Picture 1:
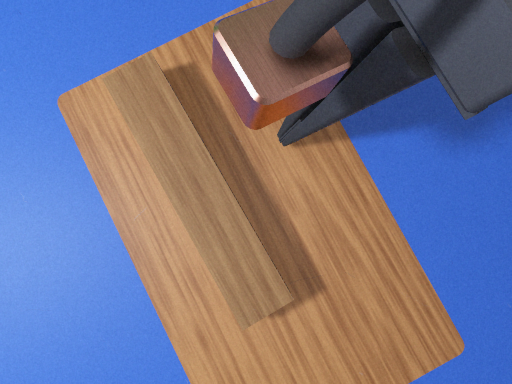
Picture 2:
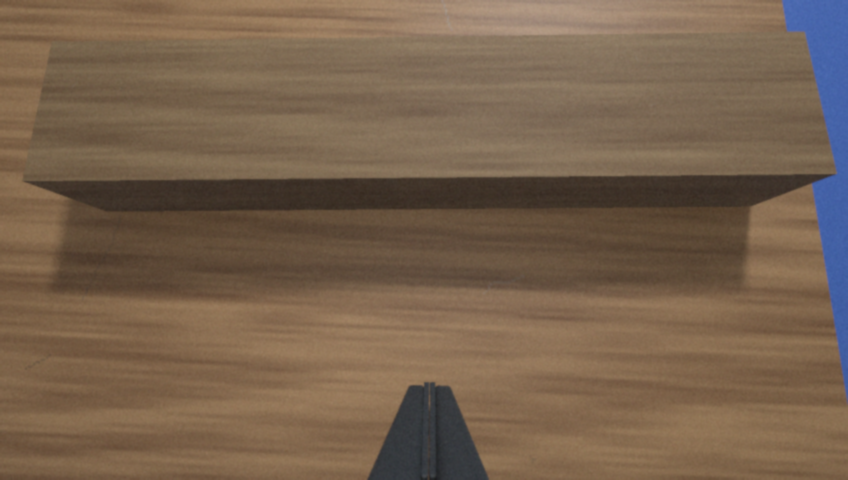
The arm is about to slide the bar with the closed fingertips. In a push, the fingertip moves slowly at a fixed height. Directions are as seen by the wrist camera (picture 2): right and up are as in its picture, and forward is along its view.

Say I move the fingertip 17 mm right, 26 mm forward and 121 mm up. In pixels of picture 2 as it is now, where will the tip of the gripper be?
(477, 29)

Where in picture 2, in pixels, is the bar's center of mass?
(424, 129)

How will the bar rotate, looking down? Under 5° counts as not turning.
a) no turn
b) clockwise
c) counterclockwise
c

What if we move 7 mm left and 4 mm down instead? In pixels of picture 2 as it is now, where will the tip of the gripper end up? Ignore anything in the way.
(403, 412)

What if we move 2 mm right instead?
(437, 401)

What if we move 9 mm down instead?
(429, 430)

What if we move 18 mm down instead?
(429, 460)

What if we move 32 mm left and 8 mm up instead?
(320, 373)
